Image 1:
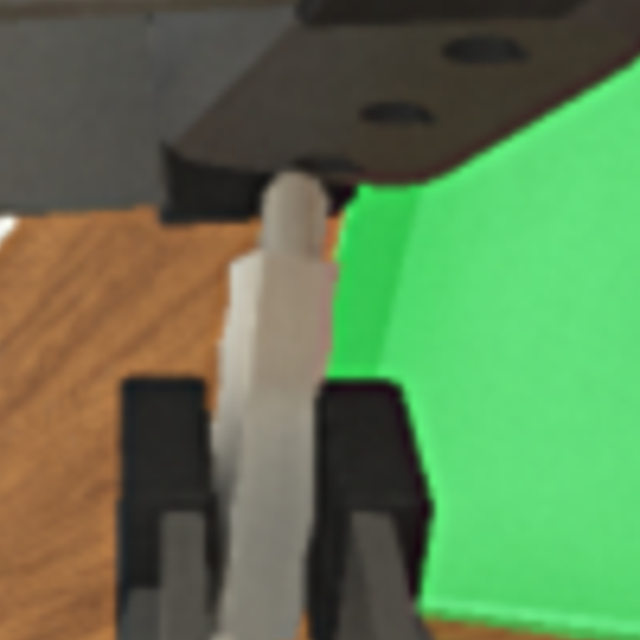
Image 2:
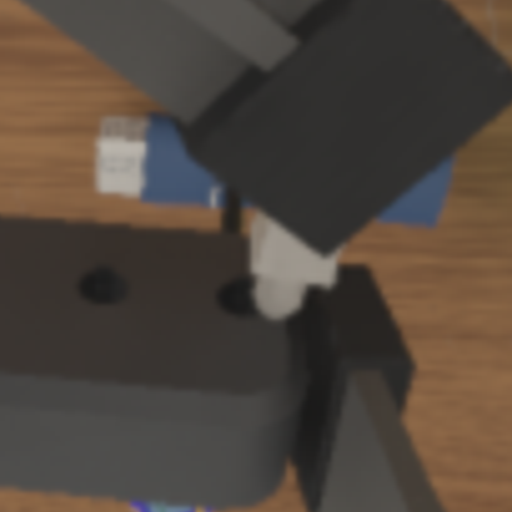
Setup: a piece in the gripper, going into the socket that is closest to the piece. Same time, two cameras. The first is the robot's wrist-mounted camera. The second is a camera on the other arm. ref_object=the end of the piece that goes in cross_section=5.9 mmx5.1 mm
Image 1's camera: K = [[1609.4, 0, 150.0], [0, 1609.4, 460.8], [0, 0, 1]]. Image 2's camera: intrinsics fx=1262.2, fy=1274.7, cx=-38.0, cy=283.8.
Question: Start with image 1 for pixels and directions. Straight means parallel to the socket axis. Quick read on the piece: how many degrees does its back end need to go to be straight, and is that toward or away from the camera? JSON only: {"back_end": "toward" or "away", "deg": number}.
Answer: {"back_end": "toward", "deg": 3}
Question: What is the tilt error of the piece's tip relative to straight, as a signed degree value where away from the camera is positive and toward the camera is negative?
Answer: -3°
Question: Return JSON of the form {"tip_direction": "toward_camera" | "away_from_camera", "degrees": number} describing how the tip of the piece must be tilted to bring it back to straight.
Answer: {"tip_direction": "away_from_camera", "degrees": 3}
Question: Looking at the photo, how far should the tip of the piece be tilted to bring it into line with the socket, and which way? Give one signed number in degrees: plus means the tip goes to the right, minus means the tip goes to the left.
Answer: -4°
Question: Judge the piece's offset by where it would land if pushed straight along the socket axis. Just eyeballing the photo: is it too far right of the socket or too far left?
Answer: It's too far left.
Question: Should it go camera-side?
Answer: Yes.
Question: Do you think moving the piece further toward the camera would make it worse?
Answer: No
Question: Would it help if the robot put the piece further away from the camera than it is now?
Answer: No
